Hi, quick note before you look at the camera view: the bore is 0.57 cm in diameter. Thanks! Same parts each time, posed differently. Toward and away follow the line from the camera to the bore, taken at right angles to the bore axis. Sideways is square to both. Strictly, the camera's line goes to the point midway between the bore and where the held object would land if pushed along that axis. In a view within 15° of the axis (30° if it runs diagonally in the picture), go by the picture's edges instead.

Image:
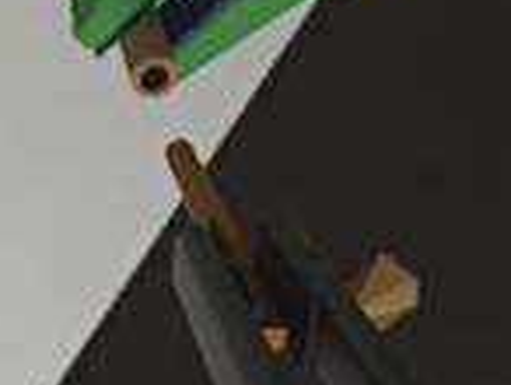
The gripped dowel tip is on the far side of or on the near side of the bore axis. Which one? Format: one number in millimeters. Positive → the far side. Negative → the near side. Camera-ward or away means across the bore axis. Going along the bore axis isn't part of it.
+1.3
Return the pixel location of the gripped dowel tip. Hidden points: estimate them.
(178, 151)
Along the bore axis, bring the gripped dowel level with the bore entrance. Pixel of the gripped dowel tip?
(156, 84)

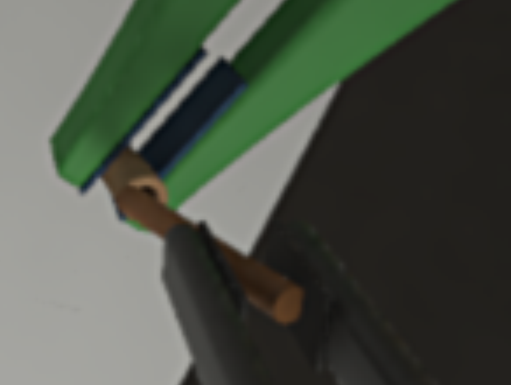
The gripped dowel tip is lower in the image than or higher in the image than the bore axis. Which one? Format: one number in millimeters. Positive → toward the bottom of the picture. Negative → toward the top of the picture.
-3.1
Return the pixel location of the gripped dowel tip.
(128, 199)
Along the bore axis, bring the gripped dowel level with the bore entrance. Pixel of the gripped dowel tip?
(119, 186)
